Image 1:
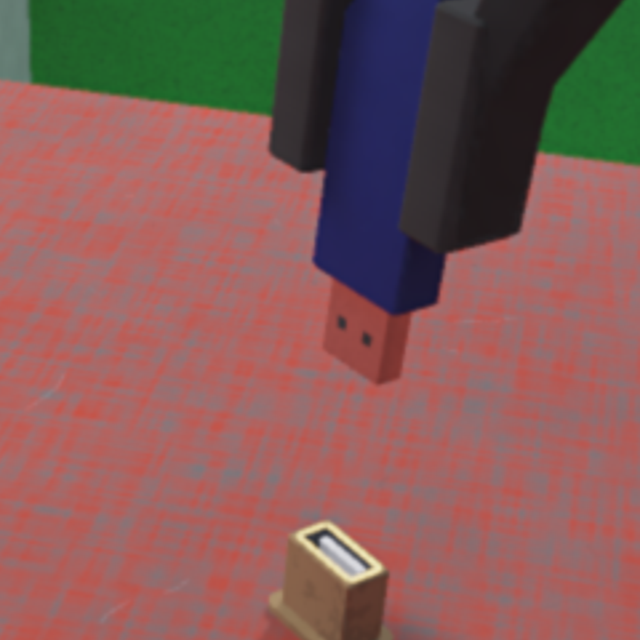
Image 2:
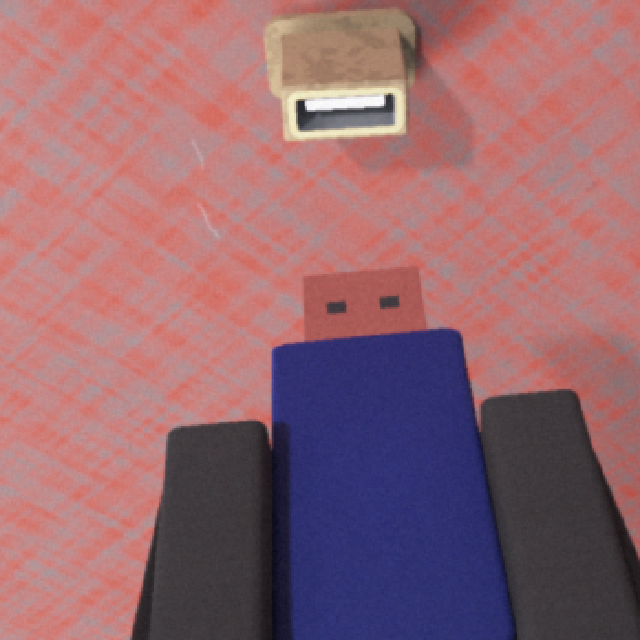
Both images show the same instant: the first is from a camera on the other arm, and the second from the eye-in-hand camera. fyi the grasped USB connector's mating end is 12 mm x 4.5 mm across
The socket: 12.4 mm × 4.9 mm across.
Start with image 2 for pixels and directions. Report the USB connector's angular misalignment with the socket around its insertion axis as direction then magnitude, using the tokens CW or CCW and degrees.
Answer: CCW 2

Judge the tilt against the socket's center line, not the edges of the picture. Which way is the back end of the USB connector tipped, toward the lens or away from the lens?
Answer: Toward the lens
